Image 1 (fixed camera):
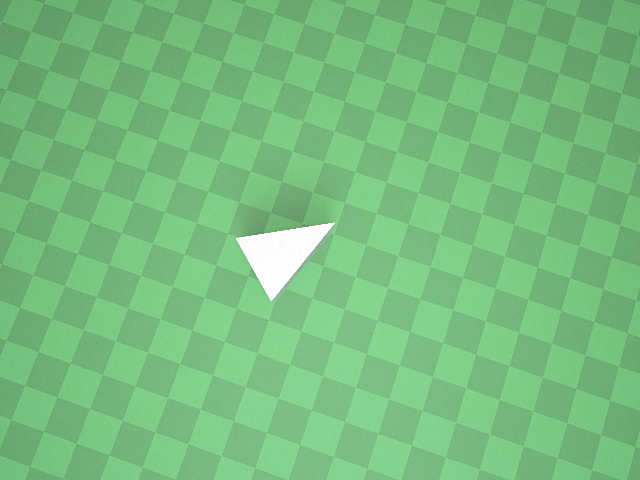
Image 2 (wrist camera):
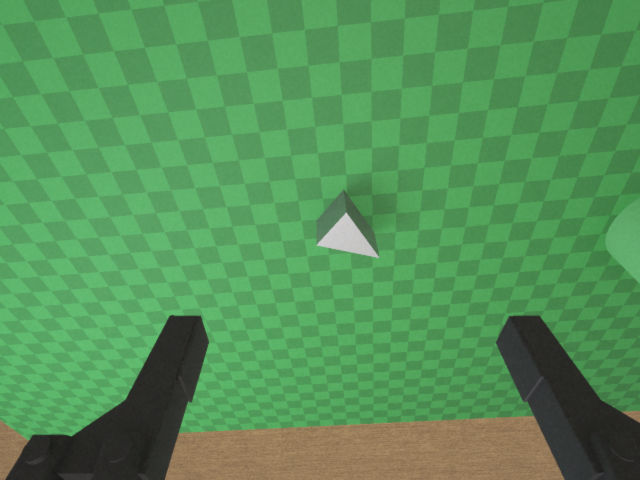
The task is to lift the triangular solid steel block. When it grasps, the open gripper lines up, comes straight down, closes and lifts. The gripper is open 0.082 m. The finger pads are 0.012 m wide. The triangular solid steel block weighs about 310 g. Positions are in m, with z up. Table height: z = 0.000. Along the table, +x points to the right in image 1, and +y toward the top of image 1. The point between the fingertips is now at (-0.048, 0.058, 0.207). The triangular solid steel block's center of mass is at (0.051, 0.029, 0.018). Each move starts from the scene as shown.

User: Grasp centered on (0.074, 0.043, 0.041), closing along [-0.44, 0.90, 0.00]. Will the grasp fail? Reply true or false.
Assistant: true

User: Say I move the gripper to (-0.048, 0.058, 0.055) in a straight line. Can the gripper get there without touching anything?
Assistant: Yes.

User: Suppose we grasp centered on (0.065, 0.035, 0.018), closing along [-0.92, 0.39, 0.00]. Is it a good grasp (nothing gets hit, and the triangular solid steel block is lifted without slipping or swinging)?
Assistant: Yes.

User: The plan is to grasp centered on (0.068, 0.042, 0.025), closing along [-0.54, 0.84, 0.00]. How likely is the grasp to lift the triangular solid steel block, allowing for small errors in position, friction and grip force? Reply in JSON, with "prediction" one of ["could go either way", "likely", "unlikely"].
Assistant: {"prediction": "likely"}

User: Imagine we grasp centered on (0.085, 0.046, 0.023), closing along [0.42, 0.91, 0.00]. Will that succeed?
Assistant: No.

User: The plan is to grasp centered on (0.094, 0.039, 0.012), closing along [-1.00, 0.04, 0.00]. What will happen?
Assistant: A finger hits the triangular solid steel block on the way in.

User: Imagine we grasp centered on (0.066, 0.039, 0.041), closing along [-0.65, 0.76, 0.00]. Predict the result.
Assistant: The fingers miss it, and close on air.
